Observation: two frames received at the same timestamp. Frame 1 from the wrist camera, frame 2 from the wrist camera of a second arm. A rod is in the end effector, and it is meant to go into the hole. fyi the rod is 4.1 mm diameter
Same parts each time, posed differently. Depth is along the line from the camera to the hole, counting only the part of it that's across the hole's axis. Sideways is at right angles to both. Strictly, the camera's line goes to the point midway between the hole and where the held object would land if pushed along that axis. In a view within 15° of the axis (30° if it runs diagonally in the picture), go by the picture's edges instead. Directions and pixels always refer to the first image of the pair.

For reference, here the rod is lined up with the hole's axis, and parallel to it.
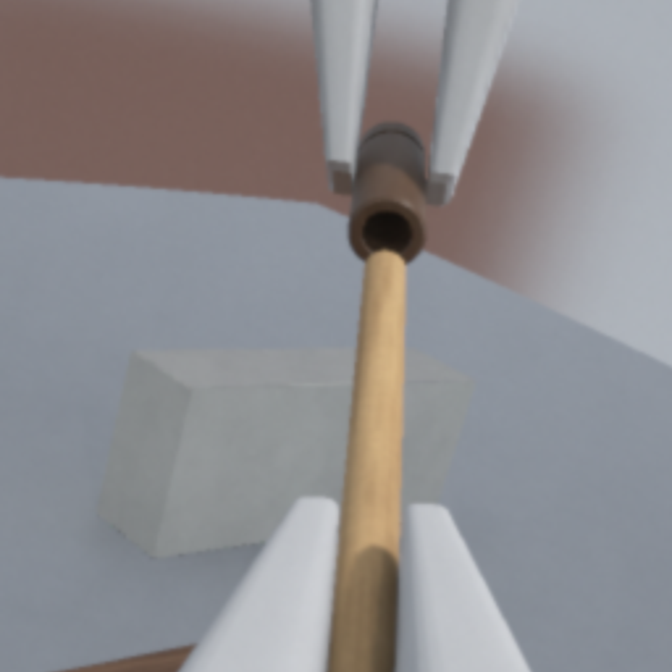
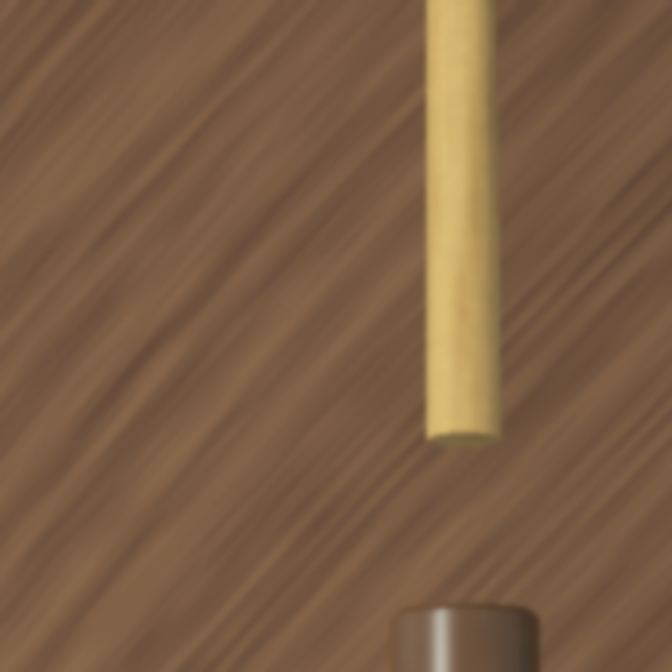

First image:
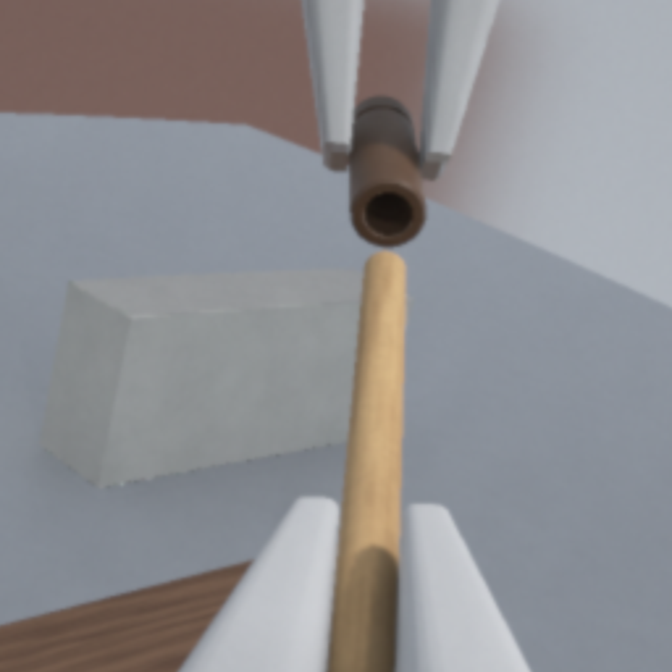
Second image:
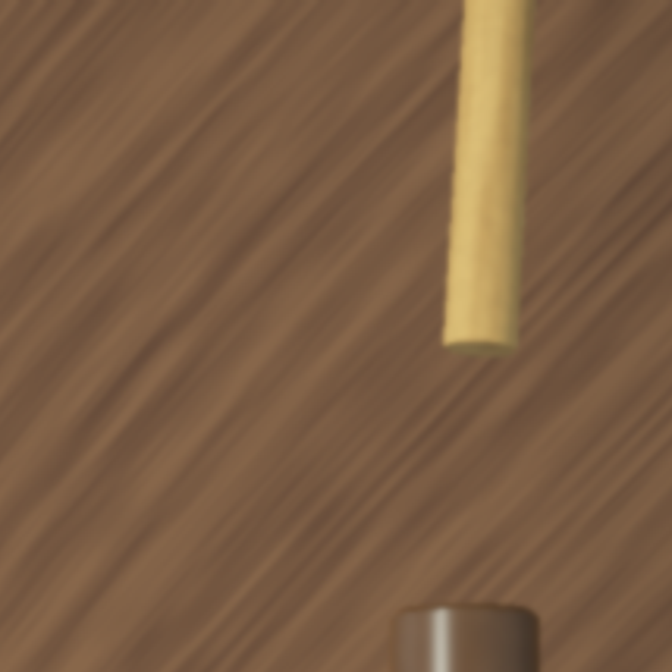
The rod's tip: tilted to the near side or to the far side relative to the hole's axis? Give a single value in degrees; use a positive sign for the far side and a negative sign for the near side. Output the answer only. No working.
4

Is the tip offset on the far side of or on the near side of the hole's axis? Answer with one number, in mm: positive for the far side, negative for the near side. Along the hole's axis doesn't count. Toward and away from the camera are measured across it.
-0.8

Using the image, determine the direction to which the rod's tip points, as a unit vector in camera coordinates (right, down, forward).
[0.05, -0.58, 0.81]

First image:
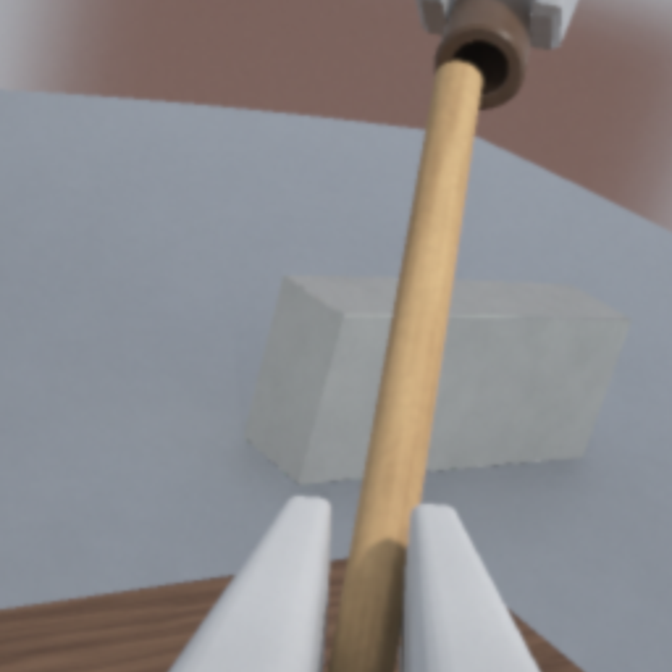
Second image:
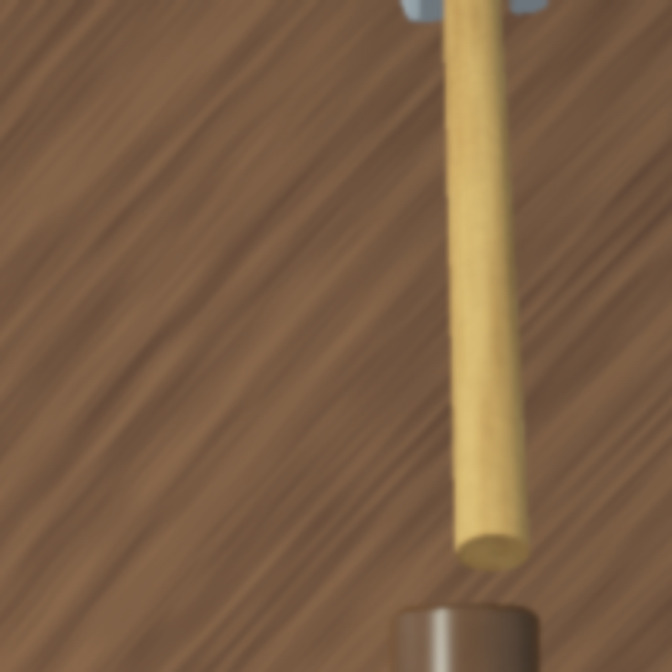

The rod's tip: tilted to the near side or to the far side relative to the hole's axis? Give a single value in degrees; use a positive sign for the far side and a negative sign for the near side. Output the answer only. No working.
-21

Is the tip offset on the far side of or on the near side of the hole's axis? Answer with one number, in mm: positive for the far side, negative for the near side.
0.5

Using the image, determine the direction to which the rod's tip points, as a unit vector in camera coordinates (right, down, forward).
[0.16, -0.86, 0.48]

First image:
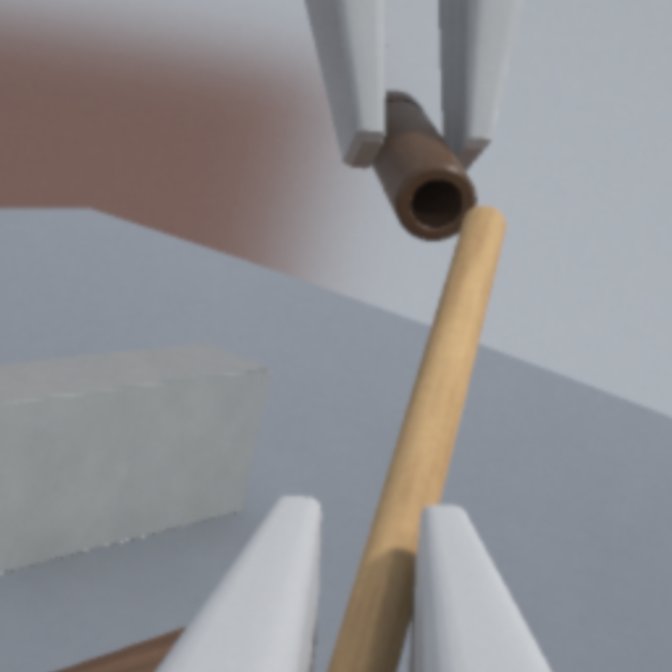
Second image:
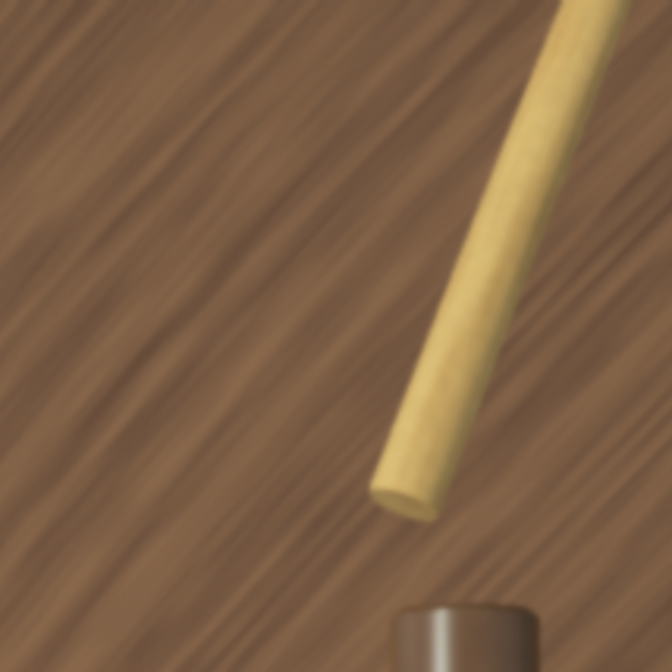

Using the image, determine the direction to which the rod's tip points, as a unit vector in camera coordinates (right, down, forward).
[0.21, -0.66, 0.72]

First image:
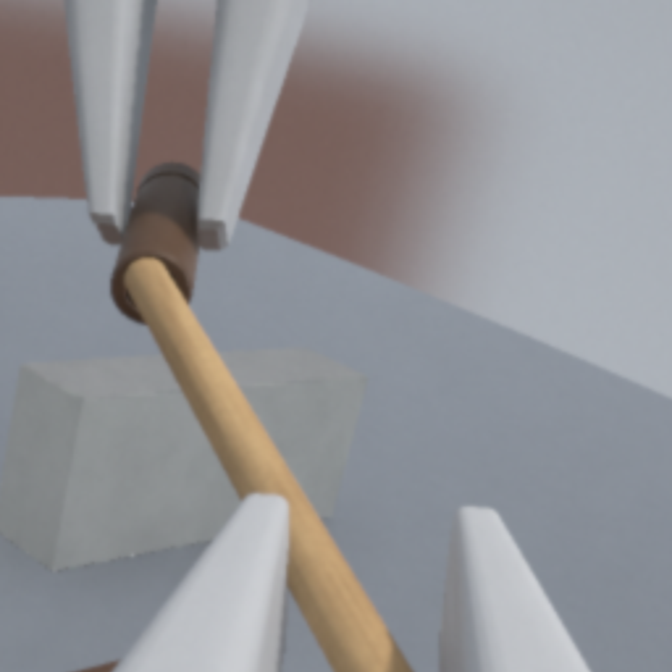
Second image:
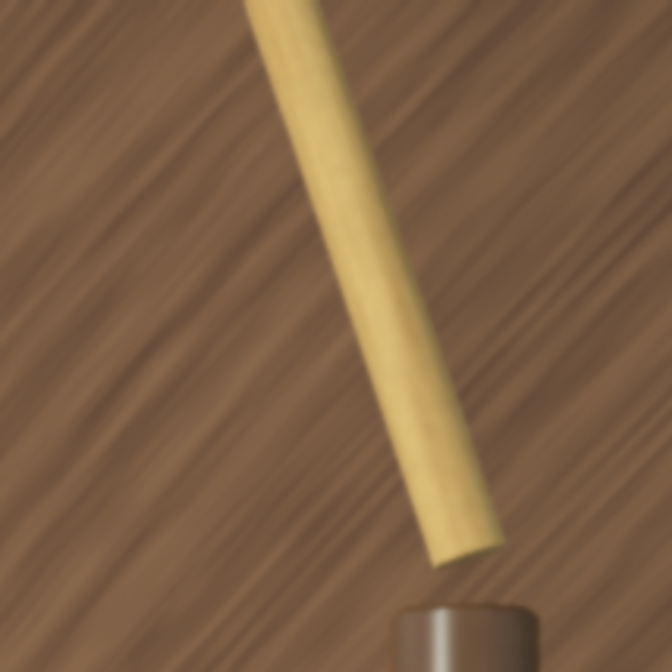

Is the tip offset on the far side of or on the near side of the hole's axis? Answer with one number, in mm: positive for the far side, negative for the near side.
-2.3

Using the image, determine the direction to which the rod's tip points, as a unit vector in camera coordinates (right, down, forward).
[-0.34, -0.56, 0.76]
